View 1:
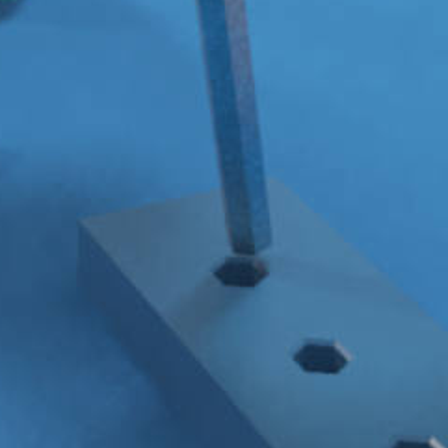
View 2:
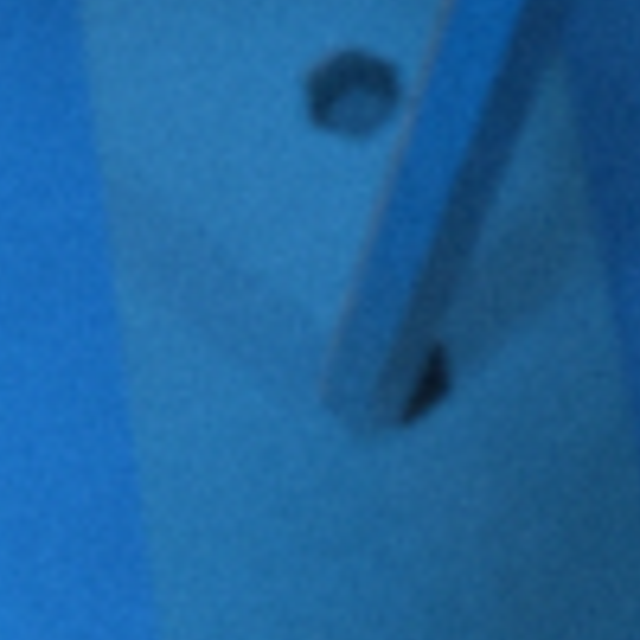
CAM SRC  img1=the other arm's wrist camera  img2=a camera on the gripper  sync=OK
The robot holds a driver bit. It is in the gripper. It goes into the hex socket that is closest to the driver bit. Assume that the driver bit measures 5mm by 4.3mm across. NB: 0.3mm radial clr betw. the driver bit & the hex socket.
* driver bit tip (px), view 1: (250, 244)
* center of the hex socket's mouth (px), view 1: (239, 271)
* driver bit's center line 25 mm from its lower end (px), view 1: (225, 44)
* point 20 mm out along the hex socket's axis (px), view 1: (252, 105)
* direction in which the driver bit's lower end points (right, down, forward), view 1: [0.15, 0.79, 0.59]
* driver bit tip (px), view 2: (362, 391)
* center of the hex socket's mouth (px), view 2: (398, 371)
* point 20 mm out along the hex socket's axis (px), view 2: (373, 235)
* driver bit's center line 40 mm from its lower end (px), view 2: (494, 35)
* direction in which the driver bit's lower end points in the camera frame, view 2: [-0.23, 0.39, 0.89]
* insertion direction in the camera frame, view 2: [-0.04, 0.35, 0.94]
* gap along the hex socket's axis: 0.0022 m
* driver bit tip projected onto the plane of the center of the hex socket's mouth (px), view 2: (365, 404)
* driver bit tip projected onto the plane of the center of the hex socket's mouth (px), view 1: (248, 261)

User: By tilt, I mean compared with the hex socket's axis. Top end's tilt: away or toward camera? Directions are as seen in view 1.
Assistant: toward

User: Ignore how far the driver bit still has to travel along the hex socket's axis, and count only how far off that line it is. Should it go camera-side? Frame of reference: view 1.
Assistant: Yes.

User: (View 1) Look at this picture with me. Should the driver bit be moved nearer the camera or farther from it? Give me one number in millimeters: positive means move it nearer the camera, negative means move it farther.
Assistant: +2.3 mm

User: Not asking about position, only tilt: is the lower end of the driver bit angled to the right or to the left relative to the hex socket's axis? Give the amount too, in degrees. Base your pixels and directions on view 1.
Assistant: right, 9°

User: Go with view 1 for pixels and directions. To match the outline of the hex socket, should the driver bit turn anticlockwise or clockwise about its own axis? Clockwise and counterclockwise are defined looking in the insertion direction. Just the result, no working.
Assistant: anticlockwise

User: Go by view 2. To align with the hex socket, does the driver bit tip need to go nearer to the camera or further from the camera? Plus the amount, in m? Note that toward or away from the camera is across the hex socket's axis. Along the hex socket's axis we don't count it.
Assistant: further, 0.0013 m

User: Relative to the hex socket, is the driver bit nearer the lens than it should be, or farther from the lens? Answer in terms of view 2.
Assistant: Nearer

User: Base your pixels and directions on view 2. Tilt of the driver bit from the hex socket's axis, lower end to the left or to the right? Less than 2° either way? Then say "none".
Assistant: left

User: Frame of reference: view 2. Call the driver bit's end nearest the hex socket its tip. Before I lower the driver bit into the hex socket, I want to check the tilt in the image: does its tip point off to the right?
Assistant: No
